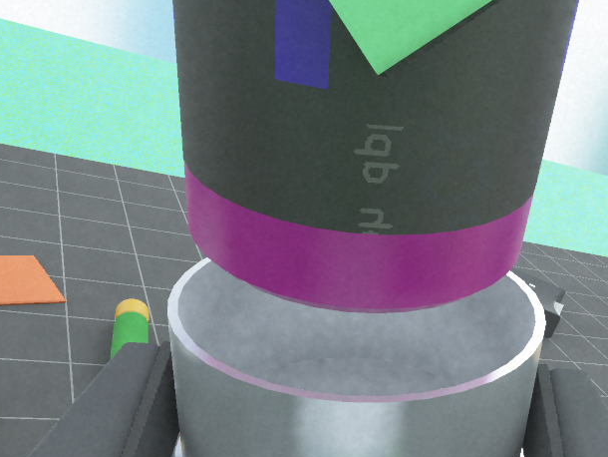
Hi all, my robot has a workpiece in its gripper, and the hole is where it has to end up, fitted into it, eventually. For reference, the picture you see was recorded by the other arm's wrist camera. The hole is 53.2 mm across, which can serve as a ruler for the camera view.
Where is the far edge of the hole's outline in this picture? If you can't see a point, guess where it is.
(361, 232)

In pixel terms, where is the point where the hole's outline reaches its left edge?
(182, 289)

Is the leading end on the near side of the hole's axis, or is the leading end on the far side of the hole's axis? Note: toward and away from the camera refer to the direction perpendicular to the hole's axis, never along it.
far side

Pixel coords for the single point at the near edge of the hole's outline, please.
(355, 395)

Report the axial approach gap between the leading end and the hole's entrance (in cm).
0.81 cm

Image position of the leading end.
(356, 229)

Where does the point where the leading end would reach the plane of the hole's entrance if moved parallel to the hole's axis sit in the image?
(354, 277)

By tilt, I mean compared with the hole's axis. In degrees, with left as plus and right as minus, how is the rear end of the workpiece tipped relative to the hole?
-2°

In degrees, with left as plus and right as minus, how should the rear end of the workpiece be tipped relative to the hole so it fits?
+2°

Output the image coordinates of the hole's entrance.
(358, 296)

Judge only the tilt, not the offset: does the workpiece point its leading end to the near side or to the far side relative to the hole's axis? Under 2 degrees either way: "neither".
far side

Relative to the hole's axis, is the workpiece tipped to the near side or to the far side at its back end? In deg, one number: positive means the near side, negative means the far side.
6
